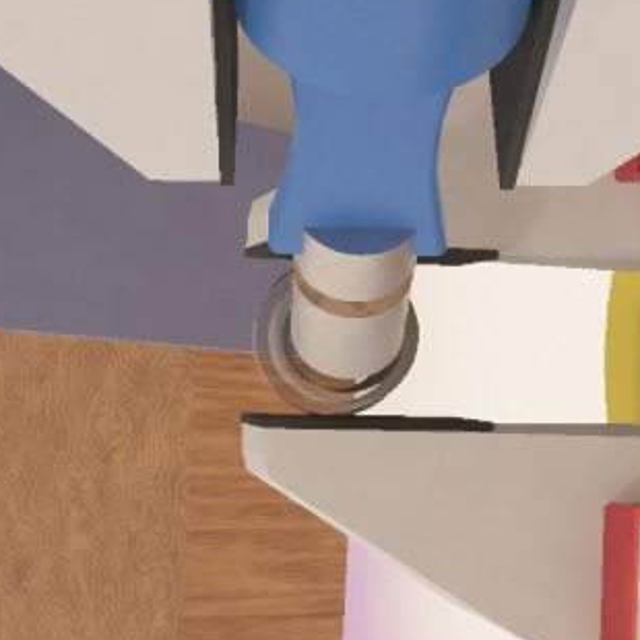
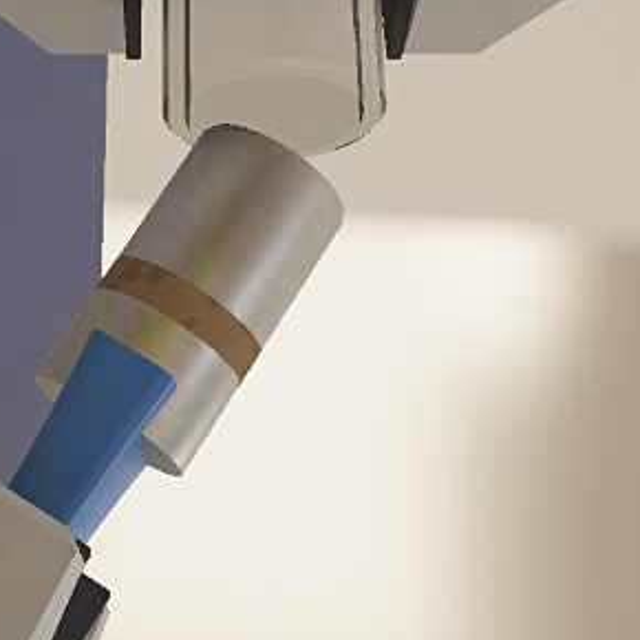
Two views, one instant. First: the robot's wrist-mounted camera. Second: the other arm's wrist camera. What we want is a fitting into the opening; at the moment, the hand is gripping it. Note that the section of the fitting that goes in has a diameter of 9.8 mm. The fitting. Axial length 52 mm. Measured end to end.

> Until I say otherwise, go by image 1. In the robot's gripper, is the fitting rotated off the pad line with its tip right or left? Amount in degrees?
0°
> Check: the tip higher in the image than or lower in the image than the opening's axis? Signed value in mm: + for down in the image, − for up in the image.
0.0
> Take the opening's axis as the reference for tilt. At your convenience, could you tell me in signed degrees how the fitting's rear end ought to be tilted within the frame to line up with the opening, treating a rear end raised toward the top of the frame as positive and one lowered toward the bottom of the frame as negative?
-33°
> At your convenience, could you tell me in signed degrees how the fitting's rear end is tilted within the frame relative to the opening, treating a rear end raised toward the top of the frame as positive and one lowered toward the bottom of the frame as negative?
+33°
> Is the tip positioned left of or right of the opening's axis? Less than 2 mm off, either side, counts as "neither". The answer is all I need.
neither
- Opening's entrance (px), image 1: [346, 334]
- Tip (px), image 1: [346, 333]
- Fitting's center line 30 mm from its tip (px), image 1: [370, 89]
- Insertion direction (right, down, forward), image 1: [-0.02, -0.02, 1.00]
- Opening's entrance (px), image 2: [273, 117]
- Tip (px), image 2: [275, 174]
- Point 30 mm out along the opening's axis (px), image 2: [288, 638]
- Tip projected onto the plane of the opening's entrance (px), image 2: [273, 119]
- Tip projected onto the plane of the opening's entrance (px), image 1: [343, 334]
